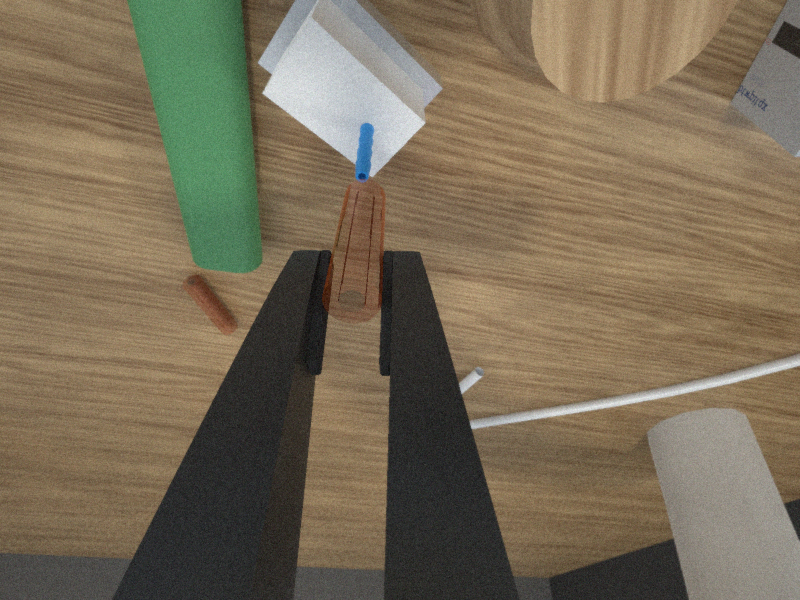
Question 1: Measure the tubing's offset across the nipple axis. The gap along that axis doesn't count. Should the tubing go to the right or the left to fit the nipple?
It should go to the left.
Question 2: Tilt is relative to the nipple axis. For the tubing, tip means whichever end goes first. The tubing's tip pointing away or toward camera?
away
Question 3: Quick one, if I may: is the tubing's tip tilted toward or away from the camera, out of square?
Away
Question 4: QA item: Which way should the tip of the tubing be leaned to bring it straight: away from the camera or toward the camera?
The tip should be leaned 10° toward the camera.
